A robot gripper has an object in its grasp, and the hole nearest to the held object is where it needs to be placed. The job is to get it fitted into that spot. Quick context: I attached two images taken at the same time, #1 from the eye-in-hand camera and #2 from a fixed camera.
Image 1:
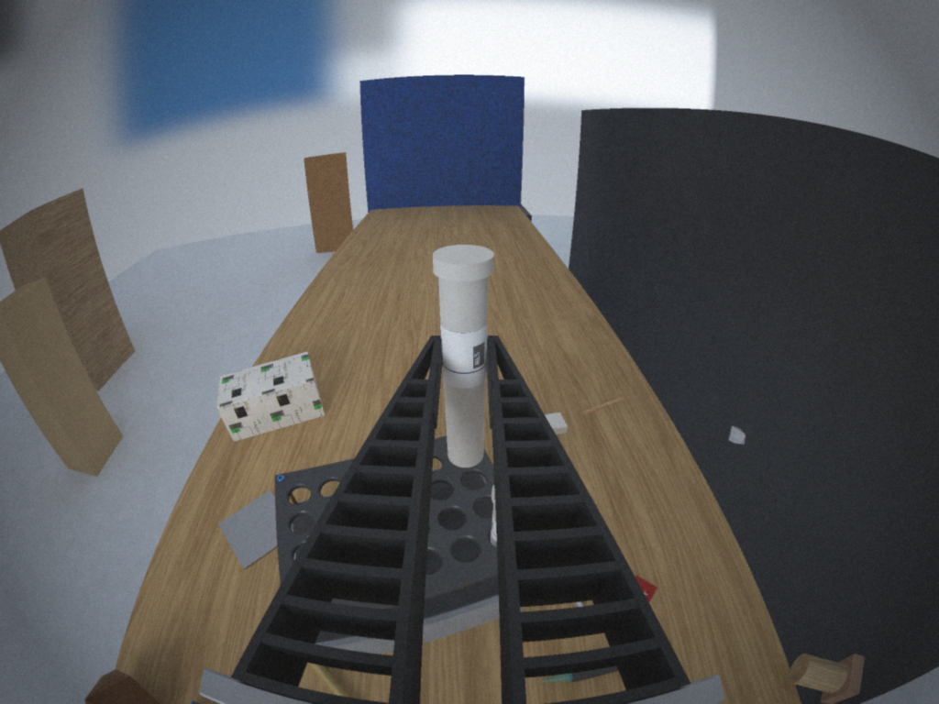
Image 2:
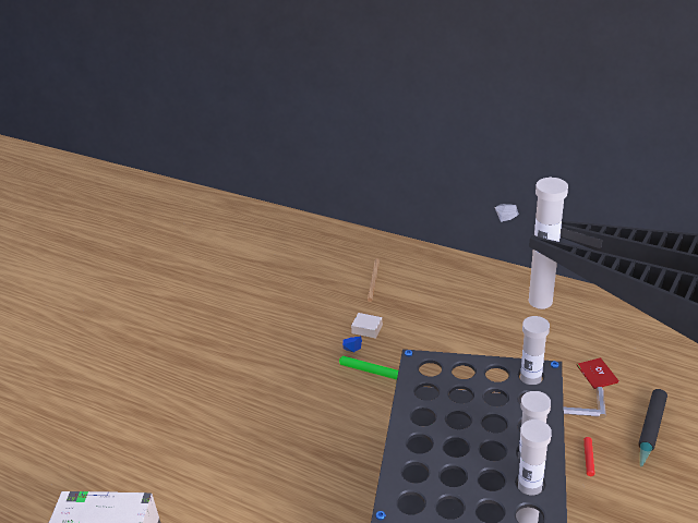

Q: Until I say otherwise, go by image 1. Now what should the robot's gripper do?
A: It's lined up and straight, so slide it straight in.
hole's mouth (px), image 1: (465, 548)
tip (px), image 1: (465, 455)
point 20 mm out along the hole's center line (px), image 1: (465, 533)
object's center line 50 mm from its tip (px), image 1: (464, 361)
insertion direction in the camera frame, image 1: [0.00, 0.83, 0.56]
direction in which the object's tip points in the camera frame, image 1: [0.00, 0.83, 0.56]
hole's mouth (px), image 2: (530, 399)
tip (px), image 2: (540, 302)
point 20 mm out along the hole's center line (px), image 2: (533, 379)
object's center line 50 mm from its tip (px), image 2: (546, 239)
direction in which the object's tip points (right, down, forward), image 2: [0.06, 0.80, 0.60]
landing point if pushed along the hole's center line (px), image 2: (530, 398)
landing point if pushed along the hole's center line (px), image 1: (466, 548)
